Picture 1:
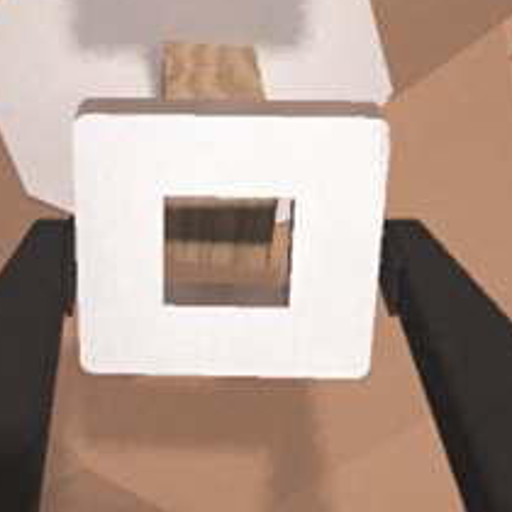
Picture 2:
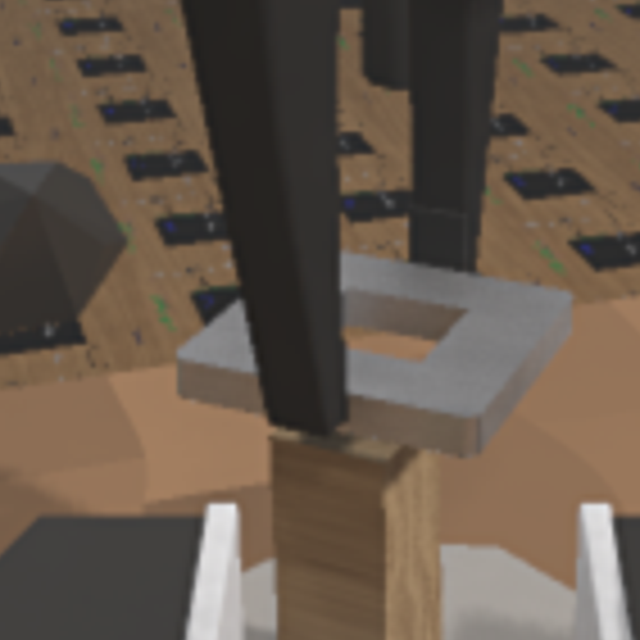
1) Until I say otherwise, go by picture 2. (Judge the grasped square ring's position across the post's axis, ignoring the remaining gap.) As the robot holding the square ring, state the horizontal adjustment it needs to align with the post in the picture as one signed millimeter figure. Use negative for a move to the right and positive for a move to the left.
+4.7 mm
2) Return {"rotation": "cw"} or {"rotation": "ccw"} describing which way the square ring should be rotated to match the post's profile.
{"rotation": "cw"}
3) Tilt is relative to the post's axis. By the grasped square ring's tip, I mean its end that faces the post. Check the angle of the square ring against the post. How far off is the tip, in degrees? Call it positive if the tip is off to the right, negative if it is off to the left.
-2°
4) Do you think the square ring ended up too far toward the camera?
Yes
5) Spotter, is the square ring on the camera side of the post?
Yes
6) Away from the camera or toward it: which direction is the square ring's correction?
Away from the camera.
